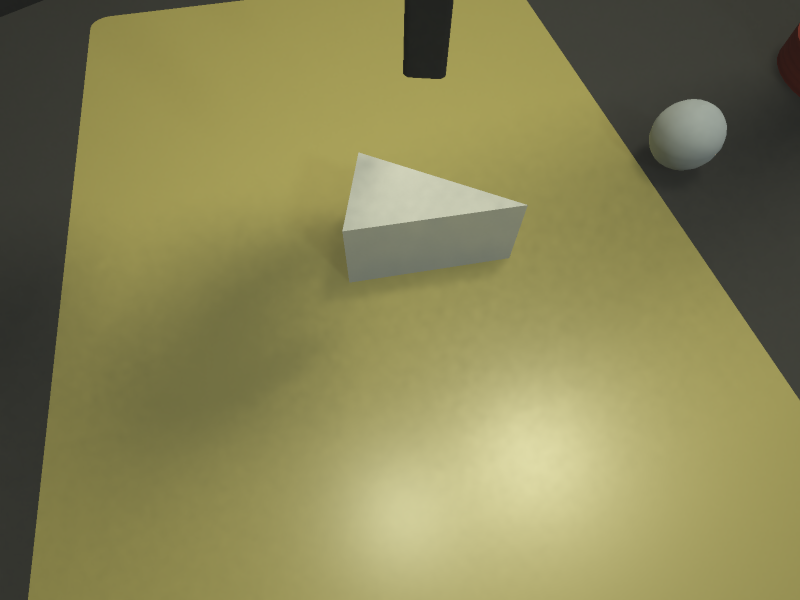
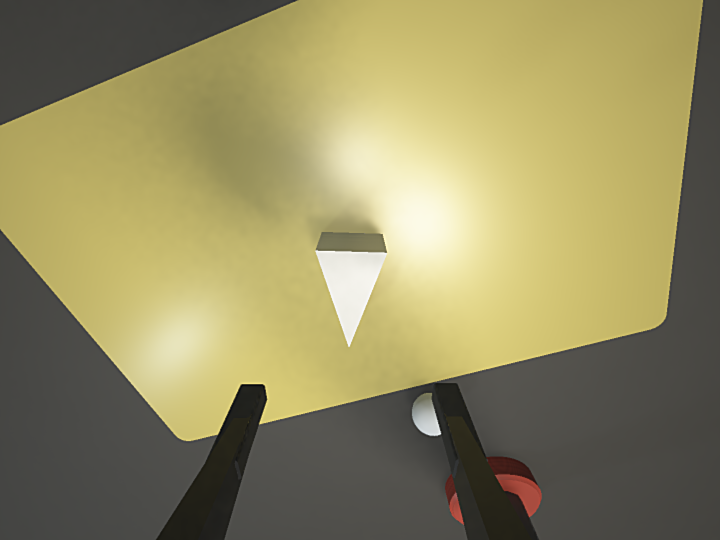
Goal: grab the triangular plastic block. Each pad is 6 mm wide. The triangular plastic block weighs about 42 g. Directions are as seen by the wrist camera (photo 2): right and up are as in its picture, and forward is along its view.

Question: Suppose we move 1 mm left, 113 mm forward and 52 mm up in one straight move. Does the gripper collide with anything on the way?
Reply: Yes

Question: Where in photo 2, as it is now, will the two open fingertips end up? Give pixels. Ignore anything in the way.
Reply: [311, 260] and [394, 260]

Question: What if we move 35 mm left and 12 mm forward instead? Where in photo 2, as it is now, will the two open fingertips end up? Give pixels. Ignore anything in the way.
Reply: [190, 379] and [340, 379]

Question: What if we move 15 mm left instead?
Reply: [225, 391] and [390, 391]

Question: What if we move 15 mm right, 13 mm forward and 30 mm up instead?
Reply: [312, 307] and [459, 306]

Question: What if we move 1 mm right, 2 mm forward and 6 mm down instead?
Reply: [270, 404] and [432, 404]

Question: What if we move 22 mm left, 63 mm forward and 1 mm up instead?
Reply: [261, 346] and [367, 346]

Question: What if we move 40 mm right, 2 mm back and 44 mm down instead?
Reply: [374, 514] and [542, 513]
